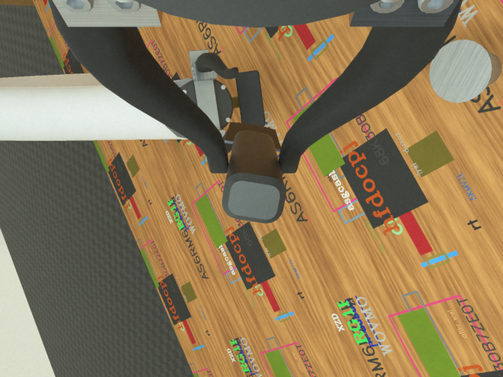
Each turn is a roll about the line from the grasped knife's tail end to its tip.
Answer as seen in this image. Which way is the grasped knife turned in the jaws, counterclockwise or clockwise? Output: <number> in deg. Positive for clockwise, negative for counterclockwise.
9.6
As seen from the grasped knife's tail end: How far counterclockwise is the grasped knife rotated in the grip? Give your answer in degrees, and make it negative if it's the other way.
-9.6
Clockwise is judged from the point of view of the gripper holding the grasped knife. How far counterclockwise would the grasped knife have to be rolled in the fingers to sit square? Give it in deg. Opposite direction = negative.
9.6
